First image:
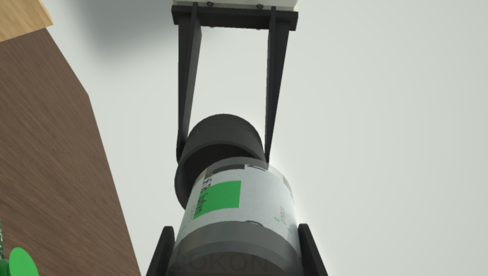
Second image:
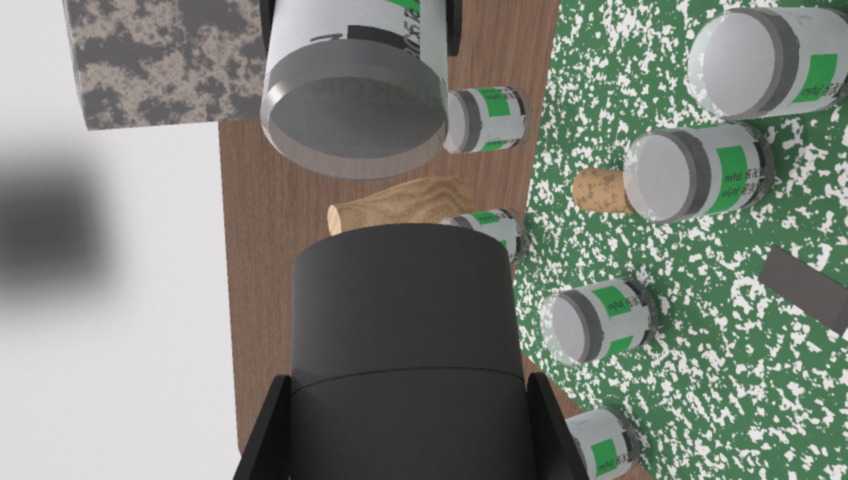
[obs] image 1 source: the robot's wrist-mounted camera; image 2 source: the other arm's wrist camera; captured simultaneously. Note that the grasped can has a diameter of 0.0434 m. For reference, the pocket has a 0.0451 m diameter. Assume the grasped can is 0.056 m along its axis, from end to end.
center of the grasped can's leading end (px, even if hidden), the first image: (242, 200)
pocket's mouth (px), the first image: (222, 185)
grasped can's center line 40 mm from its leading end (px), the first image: (236, 265)
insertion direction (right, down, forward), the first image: [-0.03, -0.33, 0.94]
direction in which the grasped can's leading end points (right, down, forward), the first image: [0.04, -0.40, 0.92]
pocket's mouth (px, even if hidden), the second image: (401, 268)
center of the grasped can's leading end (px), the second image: (355, 134)
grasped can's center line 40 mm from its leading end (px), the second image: (362, 10)
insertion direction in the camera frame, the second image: [0.07, 0.91, -0.40]
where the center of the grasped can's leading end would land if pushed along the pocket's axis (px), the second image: (358, 256)
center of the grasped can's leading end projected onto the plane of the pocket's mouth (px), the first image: (240, 170)
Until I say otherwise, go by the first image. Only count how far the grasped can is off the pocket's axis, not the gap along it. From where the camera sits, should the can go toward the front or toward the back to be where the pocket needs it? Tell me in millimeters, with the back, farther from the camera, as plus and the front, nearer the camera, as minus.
+8.0 mm
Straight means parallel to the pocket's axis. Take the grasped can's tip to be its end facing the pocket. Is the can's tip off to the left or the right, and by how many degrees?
The right, 4°
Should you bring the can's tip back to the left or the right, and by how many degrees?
The left, 4°
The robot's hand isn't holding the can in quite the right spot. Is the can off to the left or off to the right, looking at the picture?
It's off to the right.
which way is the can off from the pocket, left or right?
right
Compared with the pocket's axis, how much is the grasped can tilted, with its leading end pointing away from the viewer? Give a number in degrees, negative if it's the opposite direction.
-4
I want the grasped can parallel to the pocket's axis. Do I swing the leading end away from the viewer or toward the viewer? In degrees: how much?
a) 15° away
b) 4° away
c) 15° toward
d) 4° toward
b
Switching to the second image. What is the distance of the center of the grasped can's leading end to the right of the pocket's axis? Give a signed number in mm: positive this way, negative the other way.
-9.3
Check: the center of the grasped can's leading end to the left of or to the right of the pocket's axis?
left
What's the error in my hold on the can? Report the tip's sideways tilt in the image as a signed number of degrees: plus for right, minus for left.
-4°
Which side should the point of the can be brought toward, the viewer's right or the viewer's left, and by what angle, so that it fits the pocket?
The viewer's right, 4°
